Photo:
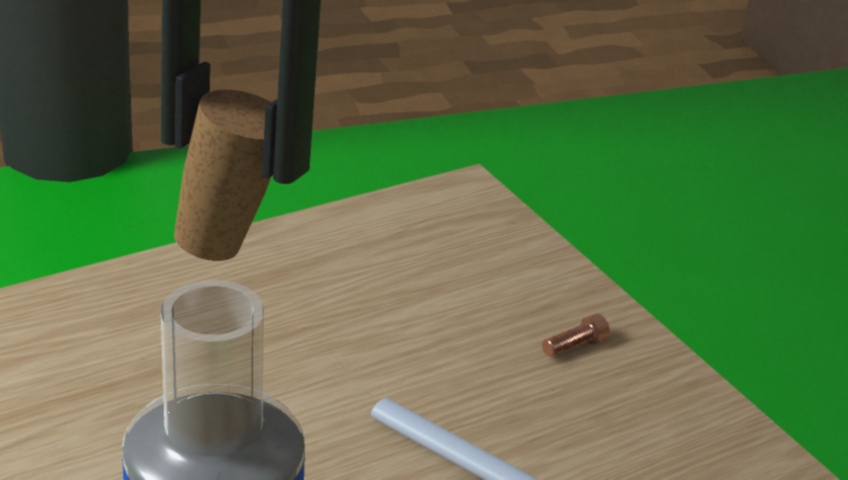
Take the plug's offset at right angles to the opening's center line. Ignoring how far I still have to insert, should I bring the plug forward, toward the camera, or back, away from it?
I should bring it back.
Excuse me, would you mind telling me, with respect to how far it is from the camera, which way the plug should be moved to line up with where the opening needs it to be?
Farther from the camera
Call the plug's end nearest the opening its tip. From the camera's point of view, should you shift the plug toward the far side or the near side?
The far side
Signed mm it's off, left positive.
1.4 mm
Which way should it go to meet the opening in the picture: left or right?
Right
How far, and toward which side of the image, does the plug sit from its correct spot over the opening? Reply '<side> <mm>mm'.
left 1.4mm
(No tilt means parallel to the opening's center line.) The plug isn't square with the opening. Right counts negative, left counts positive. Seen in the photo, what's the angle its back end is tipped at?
-14°
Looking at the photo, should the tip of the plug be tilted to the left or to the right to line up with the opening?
To the right.
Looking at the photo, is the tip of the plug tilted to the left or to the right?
To the left.
